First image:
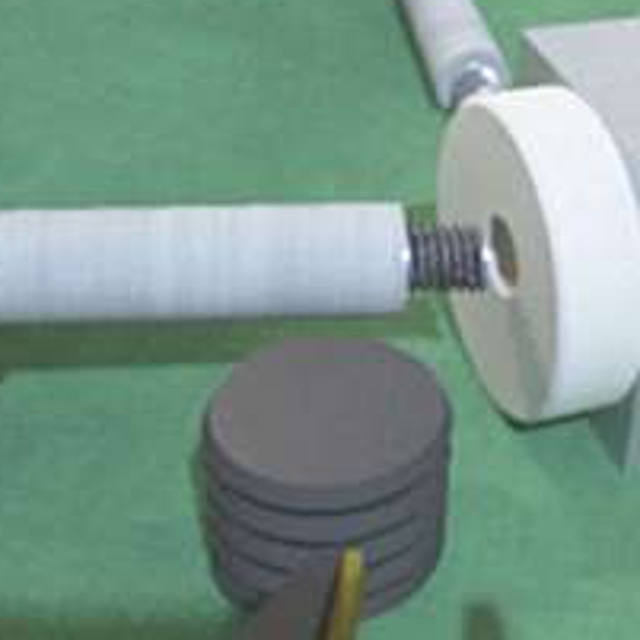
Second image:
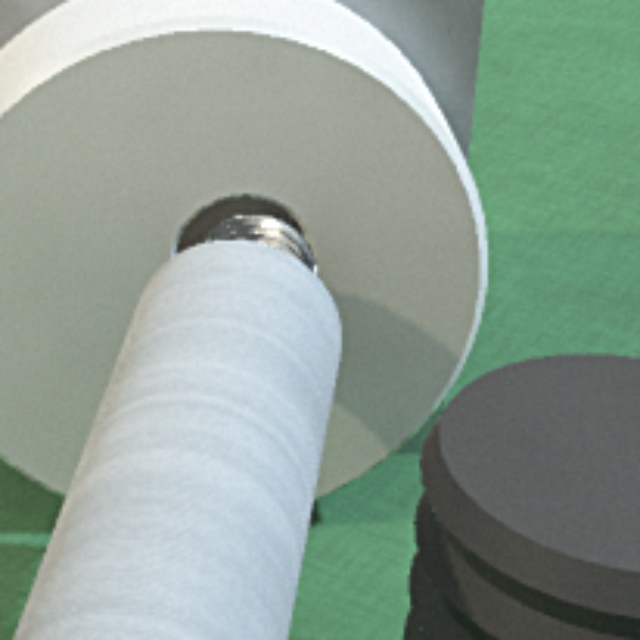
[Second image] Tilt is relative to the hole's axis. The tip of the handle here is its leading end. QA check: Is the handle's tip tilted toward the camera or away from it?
The tip is tilted 4° away from the camera.

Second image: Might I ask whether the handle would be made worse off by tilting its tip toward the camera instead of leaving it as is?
No

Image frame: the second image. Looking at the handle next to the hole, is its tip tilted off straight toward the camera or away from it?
Its tip is tilted off away from the camera.

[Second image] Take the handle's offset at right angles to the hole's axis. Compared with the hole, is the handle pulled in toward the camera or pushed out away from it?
Pulled in

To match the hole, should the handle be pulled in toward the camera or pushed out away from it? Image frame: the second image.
Pushed out

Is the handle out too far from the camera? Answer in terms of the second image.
No

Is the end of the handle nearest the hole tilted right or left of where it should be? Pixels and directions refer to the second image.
right

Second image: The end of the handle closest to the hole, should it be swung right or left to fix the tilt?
It should be swung left.

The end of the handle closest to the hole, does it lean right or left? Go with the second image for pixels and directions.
It leans right.

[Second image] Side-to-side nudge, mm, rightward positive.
-1.5 mm
